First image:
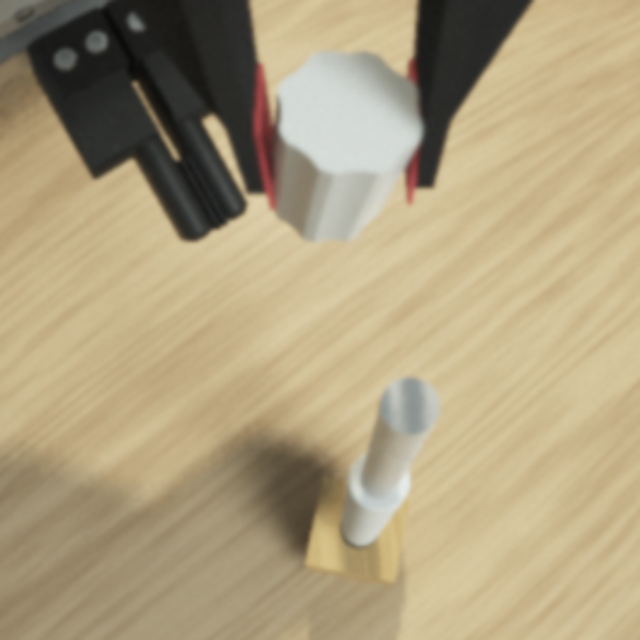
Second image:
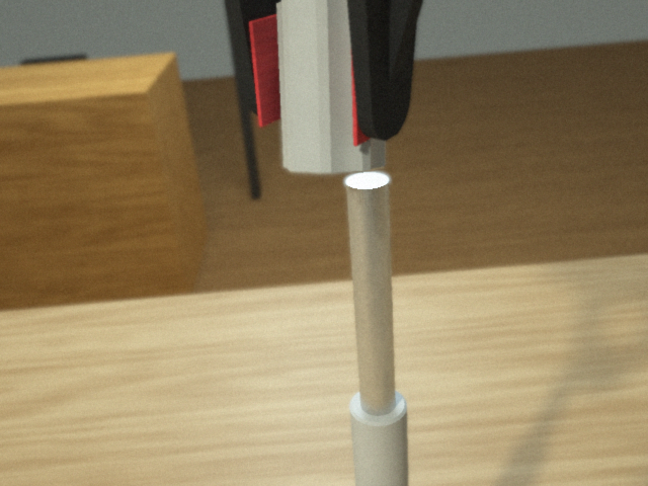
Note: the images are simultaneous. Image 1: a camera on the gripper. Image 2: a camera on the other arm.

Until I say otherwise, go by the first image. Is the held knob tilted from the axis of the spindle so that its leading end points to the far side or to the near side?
far side
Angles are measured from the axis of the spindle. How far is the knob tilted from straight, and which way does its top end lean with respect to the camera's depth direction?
12 degrees, top end toward the camera
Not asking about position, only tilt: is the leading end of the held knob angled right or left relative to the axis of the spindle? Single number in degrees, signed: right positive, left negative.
-8
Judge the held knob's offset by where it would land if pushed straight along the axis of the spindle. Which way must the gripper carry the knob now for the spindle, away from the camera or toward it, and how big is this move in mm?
Toward the camera, 22.4 mm.
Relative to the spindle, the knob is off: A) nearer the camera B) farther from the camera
B
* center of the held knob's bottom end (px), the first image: [326, 191]
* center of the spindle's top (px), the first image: [410, 405]
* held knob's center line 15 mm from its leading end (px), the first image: [341, 140]
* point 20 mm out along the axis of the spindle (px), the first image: [432, 350]
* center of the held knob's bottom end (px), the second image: [334, 167]
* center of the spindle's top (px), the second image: [367, 180]
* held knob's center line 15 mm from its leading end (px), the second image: [331, 57]
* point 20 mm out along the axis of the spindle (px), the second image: [362, 72]
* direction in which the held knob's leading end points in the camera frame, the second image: [0.03, 0.97, 0.24]
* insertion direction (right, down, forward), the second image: [0.08, 0.88, 0.47]
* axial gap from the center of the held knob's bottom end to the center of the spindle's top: 13.1 mm
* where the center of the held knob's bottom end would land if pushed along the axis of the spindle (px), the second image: [340, 249]
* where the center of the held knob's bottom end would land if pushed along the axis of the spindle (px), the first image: [325, 243]
